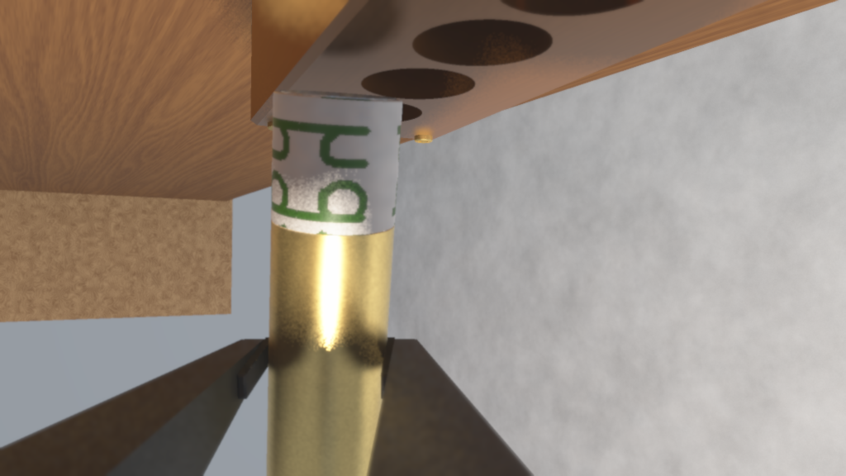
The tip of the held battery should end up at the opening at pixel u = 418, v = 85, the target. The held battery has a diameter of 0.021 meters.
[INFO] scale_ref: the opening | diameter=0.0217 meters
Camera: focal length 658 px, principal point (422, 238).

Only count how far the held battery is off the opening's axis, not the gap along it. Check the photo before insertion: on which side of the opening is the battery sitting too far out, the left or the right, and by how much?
The left, 13.9 mm
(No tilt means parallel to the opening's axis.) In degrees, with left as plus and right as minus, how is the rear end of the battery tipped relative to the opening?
+3°
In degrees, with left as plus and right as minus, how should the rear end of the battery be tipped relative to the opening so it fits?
-3°
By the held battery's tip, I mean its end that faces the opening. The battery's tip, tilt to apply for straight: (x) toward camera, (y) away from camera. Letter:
y
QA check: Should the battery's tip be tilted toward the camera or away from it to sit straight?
The tip should be tilted 16° away from the camera.
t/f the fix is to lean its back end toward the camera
true
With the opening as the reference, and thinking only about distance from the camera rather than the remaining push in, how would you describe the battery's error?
Closer to the camera than the target
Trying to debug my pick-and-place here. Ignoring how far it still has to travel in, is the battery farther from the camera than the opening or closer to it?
Closer
